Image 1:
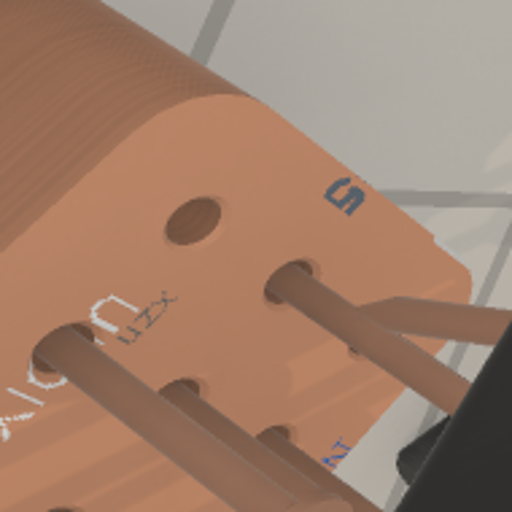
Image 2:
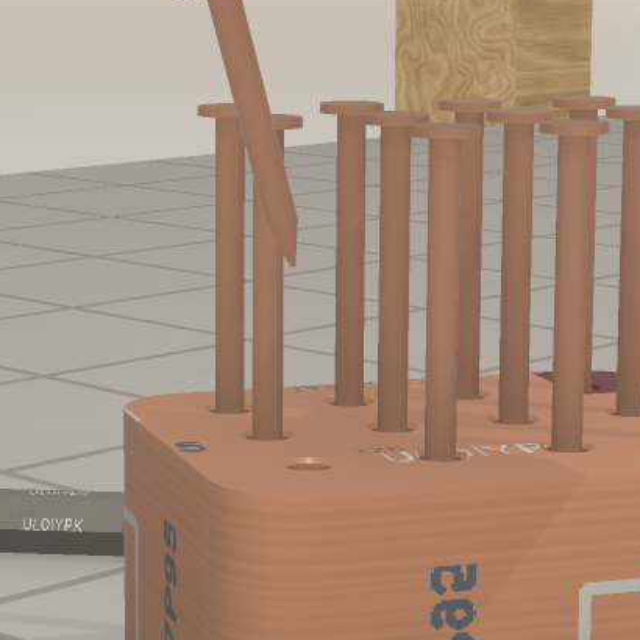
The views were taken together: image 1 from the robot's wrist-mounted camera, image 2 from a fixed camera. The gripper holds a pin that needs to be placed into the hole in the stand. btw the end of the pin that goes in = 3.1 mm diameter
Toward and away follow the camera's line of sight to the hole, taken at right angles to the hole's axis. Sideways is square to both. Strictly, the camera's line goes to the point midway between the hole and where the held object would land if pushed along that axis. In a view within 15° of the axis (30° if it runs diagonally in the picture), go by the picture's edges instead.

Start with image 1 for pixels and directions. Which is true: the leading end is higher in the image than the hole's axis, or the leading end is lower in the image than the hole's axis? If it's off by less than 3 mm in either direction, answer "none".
none
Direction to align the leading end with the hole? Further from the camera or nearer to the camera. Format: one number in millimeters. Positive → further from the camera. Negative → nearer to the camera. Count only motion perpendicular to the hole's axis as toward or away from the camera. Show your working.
Image 1: leading end at [356, 308], hole at [197, 223]
Image 2: leading end at [293, 266], hole at [309, 464]
Let g be the gap along the axis, d the offset away from image 1's camera, and s the offset downward in image 1
s ≈ -1.5 mm
In image 1 it looks 13.9 mm out along the axis: 0.68 g + 0.73 d = 13.9
In image 2 it looks 19.1 mm out along the axis: 0.97 g + 0.22 d + 0.07 s = 19.1
Solving: g = 19.6 mm, d = 0.8 mm
=> -0.8
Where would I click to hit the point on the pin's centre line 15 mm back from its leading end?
[489, 326]
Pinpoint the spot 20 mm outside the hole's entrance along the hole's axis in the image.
[340, 322]
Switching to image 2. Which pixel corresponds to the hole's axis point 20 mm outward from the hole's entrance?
[310, 261]
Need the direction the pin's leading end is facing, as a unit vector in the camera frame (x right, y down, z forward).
[0.24, 0.89, 0.40]
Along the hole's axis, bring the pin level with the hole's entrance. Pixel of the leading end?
[292, 463]
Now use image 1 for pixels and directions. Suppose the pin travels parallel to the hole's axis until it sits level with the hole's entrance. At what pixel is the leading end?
[216, 214]
